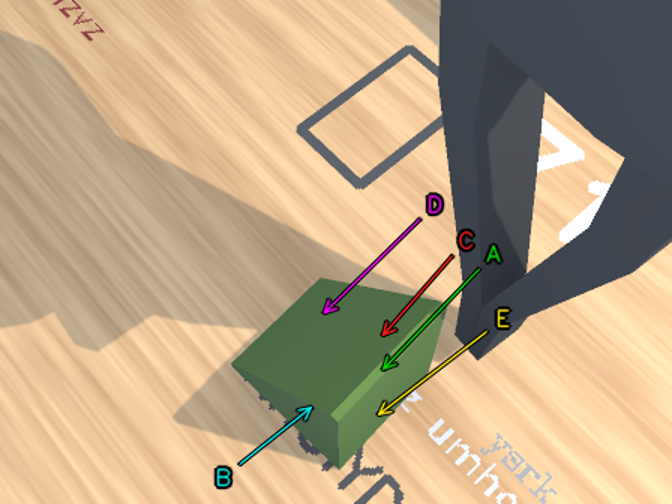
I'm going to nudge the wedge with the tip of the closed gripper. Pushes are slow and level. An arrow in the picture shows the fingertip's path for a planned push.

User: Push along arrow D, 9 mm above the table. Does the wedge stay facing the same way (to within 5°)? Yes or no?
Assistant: No
